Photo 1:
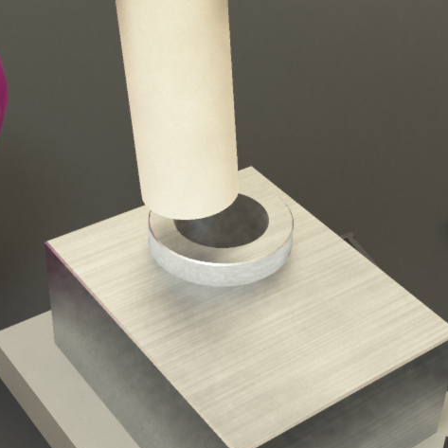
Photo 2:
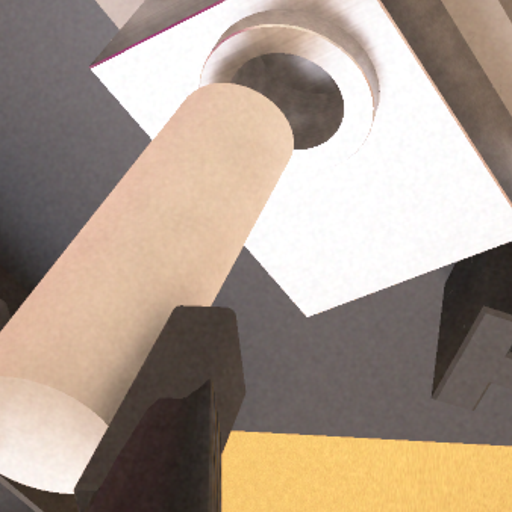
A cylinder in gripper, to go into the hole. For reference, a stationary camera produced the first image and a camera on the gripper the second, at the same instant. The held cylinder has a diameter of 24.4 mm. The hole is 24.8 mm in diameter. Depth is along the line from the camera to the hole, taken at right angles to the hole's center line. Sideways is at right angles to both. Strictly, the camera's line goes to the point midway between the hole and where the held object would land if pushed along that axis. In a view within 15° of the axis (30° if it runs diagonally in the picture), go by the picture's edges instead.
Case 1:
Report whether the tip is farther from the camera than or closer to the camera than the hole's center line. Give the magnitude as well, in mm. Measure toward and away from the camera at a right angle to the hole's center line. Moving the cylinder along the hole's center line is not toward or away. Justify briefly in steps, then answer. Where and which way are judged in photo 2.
Photo 2: tip at (236, 133), hole at (286, 103)
Photo 1: tip at (190, 190), hole at (221, 218)
Let g be the gap along the axis, d the offset away from photo 2's camera, and s the offset to the right in photo 2
s ≈ -6.8 mm
In photo 2 it looks 9.7 mm out along the axis: 0.58 g + 0.81 d + 0.02 s = 9.7
In photo 1 it looks 6.8 mm out along the axis: 0.8 g - 0.57 d - 0.2 s = 6.8
Solving: g = 10.2 mm, d = 4.8 mm
So: farther, 4.8 mm
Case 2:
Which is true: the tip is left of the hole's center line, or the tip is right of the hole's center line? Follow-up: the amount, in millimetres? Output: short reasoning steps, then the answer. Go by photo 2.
Tip at (236, 133), hole at (286, 103)
Gap along the axis ≈ 10.3 mm
Pushed straight in, it lands at (249, 106)
Its miss has a component of 32.5 px left
Scale that way ≈ 4.78 px/mm
Offset = 32.5 / 4.78 = 6.8 mm
So: left, 6.8 mm
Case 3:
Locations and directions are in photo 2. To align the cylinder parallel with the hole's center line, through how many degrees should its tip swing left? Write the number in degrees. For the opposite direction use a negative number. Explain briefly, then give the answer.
Tip at (236, 133)
50 mm back along its center line: (120, 308)
If it were straight, that would be at (147, 311)
The difference has a component of 25.6 px left
At about 6.57 px/mm, that's 25.6 / 6.57 = 3.9 mm
Its rear end leans asin(3.9 / 50) = 4° that way, so its tip points right
So: 4
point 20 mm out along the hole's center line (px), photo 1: (223, 154)
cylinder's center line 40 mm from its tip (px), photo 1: (176, 47)
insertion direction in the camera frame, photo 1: [-0.08, 0.80, 0.60]
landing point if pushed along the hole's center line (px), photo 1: (190, 222)
